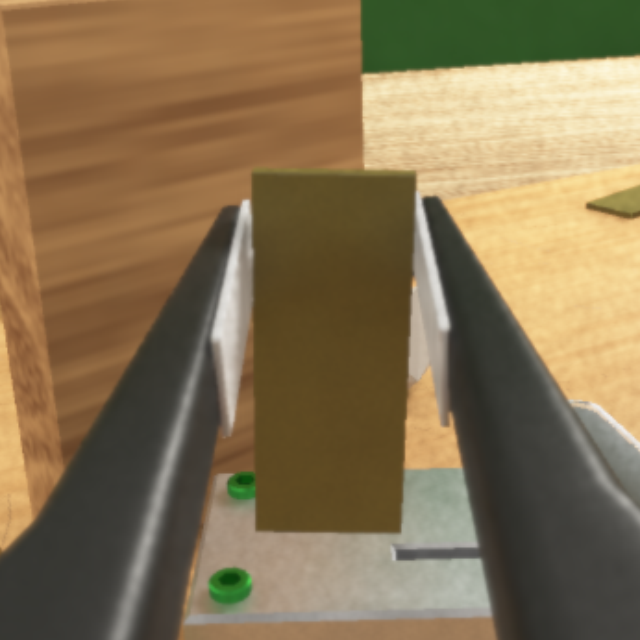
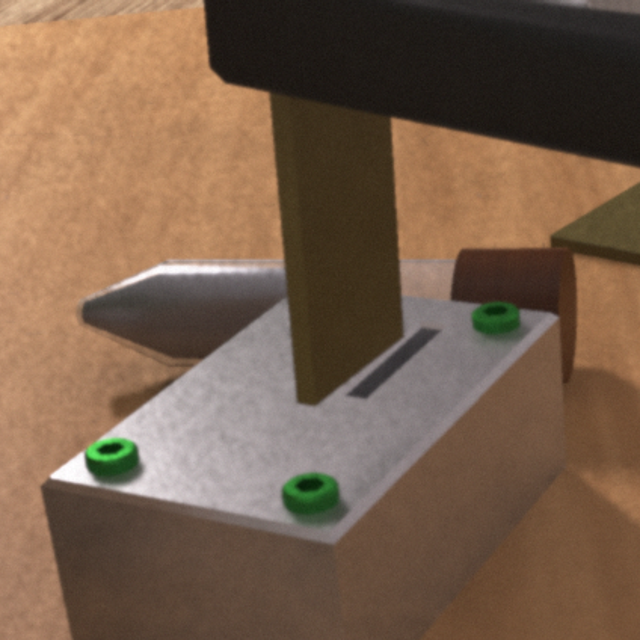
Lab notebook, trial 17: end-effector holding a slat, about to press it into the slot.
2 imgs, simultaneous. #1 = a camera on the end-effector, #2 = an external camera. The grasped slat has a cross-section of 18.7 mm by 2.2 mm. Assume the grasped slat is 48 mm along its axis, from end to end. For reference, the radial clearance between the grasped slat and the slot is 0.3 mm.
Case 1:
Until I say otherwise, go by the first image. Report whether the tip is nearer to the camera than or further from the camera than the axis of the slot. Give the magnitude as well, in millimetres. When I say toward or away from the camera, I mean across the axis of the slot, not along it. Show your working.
The first image: tip at (328, 528), slot at (466, 550)
The second image: tip at (352, 370), slot at (393, 358)
Let g be the gap along the axis, d the offset away from the first image's camera, and s the offset to the right in the first image
s ≈ -18.2 mm
In the first image it looks 1.8 mm out along the axis: 0.82 g + 0.58 d + 0.04 s = 1.8
In the second image it looks -4.3 mm across the axis (right is positive): -0.84 d + 0.54 s = -4.3
Solving: g = 7.7 mm, d = -6.6 mm
Answer: 6.6 mm nearer
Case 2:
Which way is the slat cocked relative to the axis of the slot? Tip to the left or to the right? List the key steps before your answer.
Tip at (328, 528)
30 mm back along its center line: (331, 315)
If it were straight, that would be at (320, 314)
The difference has a component of 11.9 px to the right
At about 8.36 px/mm, that's 11.9 / 8.36 = 1.4 mm
Its upper end leans asin(1.4 / 30) = 3° that way, so its tip points to the left
Answer: Left
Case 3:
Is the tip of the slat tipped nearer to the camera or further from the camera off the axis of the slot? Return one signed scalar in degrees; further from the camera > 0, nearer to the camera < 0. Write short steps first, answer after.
If it were straight, the slat would be seen about 56° from end-on
It's seen about 55° from end-on
Its upper end leans 56 - 55 = 1° nearer to the camera, so its tip points further from the camera
Answer: +1
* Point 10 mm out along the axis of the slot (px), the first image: (466, 486)
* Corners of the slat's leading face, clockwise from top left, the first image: (256, 522), (400, 525), (401, 535), (255, 532)
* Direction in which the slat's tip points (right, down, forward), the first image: [-0.01, 0.94, 0.34]
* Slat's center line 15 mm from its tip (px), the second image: (342, 229)
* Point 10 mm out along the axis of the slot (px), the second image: (385, 276)
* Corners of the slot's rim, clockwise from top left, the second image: (342, 392), (421, 323), (442, 325), (364, 396)
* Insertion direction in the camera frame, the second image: [0.10, 0.88, 0.46]
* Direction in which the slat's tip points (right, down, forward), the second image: [0.07, 0.90, 0.43]
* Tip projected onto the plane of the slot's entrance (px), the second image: (360, 438)
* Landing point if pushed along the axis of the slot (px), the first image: (330, 579)
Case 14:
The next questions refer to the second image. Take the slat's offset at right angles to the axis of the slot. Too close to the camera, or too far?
Too close.
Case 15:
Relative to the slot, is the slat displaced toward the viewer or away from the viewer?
Toward the viewer
